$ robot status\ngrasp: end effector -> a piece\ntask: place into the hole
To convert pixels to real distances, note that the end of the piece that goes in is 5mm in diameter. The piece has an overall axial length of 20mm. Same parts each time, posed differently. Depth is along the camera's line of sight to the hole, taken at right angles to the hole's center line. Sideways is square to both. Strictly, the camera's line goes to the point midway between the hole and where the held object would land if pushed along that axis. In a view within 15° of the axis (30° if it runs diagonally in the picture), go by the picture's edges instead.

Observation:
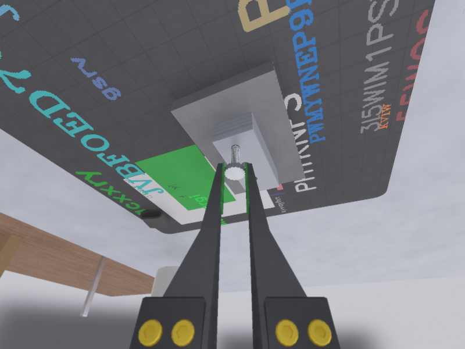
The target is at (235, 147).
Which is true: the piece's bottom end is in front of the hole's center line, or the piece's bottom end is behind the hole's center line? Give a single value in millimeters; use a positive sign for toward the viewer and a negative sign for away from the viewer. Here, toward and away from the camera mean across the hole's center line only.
-0.2

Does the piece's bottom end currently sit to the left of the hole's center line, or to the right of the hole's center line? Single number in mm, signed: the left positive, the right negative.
0.0

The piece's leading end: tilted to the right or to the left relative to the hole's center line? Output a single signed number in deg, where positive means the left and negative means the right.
-1.1

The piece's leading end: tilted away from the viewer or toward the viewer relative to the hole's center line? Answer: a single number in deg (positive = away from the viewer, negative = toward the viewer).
0.0

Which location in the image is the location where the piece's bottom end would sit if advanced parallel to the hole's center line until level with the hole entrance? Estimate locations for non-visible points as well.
(235, 148)

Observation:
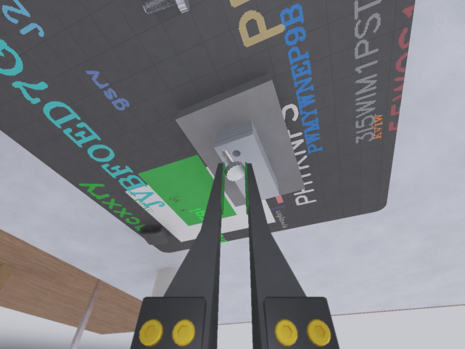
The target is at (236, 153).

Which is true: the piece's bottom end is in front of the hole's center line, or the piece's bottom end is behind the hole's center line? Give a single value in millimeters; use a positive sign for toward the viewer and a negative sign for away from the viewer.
+3.6

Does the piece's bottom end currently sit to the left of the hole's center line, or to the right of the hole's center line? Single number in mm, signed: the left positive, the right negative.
+7.5

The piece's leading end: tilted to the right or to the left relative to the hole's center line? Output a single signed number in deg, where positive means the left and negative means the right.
+20.8

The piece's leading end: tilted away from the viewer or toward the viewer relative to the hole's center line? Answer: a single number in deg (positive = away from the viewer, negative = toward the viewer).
+0.7

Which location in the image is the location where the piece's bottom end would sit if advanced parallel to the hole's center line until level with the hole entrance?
(224, 148)

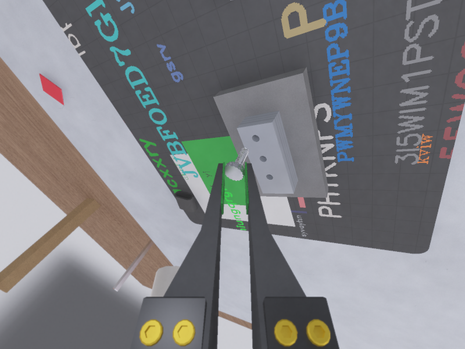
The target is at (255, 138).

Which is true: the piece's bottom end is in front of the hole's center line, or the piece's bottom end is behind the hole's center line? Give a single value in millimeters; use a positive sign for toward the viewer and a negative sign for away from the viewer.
+2.3

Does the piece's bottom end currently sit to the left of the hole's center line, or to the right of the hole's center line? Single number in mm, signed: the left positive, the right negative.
+1.5

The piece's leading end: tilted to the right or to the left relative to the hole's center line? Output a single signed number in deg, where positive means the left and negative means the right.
+3.8

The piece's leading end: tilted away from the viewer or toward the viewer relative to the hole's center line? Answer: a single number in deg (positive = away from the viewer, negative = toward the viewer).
-3.3

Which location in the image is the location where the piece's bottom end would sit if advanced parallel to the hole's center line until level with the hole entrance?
(255, 134)

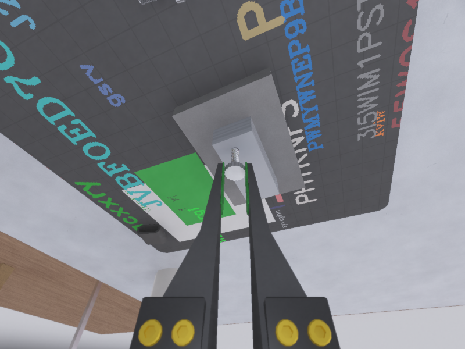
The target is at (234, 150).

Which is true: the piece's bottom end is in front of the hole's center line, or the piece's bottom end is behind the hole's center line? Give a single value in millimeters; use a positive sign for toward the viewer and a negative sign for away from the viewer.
0.0

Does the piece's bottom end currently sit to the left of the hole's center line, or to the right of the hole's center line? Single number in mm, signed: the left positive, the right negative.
0.0

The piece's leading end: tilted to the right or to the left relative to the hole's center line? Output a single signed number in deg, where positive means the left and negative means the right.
0.0

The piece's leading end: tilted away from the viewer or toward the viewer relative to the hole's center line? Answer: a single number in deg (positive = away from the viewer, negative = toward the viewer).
0.0

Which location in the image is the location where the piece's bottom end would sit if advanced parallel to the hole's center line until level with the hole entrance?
(234, 150)
